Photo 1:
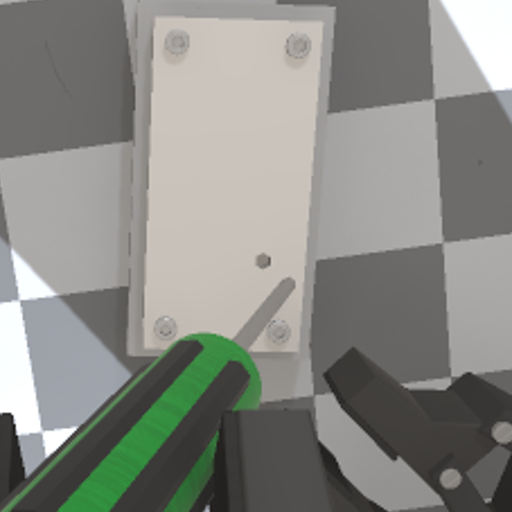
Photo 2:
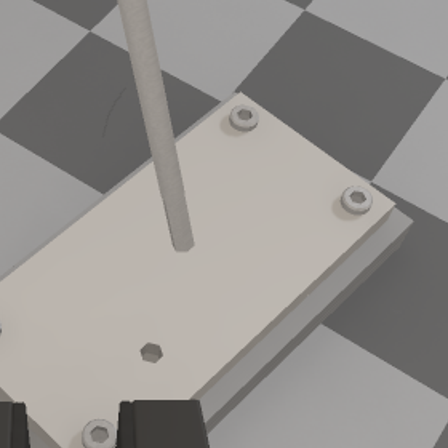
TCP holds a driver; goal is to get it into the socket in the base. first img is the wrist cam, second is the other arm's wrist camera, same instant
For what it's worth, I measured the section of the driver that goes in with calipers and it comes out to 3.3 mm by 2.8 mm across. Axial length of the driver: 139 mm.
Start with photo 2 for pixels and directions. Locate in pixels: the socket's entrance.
(151, 352)

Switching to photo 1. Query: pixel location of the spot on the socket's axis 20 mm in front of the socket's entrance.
(275, 280)

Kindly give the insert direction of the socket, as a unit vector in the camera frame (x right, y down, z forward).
[-0.02, -0.25, 0.97]

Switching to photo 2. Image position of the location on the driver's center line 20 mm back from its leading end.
(160, 134)

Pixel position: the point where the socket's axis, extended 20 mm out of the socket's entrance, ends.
(161, 293)

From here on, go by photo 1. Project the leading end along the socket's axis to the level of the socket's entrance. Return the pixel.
(267, 253)

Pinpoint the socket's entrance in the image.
(263, 261)

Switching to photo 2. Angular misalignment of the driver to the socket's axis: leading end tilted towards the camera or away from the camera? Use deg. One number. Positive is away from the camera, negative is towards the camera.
-11

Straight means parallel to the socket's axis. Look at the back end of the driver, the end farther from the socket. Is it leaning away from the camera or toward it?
Away

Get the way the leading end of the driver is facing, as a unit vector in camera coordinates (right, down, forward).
[0.22, 0.67, 0.70]

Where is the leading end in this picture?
(183, 246)

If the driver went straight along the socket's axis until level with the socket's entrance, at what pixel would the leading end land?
(163, 348)

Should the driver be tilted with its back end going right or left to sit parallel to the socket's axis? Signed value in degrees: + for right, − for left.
16

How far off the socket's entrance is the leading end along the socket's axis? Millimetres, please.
32 mm

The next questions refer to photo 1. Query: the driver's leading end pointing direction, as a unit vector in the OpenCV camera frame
[0.32, -0.24, 0.92]

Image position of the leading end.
(288, 283)

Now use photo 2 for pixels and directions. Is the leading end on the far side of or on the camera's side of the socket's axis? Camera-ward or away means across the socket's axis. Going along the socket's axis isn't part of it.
far side

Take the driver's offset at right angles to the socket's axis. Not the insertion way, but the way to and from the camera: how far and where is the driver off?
1 mm too far from the camera
